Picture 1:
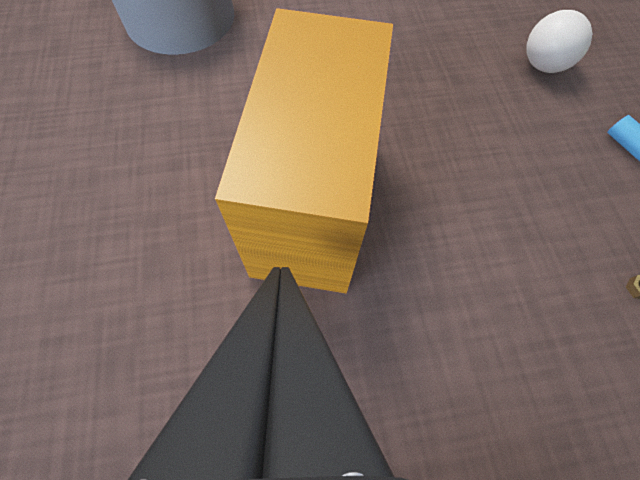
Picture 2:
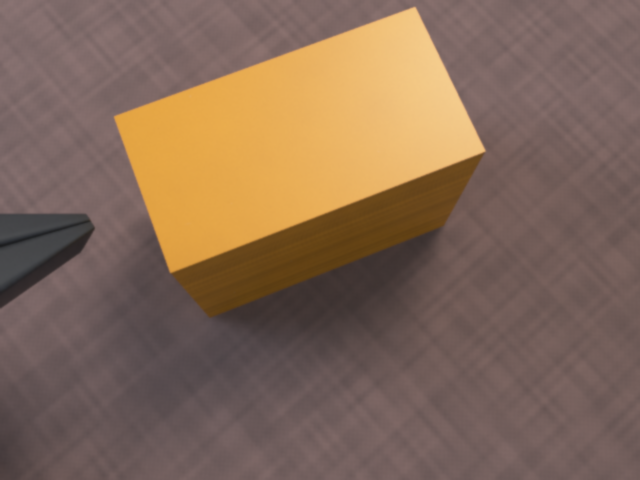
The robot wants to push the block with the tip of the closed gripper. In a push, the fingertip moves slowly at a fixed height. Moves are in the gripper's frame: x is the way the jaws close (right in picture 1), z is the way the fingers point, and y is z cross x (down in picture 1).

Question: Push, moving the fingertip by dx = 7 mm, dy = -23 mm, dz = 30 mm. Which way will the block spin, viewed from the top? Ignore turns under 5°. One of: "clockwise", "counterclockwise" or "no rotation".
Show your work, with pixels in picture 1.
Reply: The push goes from (281, 283) to (298, 201).
In picture 1, it goes mostly up.
The center of mass is at (314, 162). Projected to the push's height, it's at (315, 124).
The push's line passes through the center of mass.
Pushing up, through the center of mass, slides it with almost no turn.
Answer: no rotation

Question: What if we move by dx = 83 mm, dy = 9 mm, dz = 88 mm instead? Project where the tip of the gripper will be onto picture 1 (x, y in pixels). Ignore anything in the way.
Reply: (425, 212)
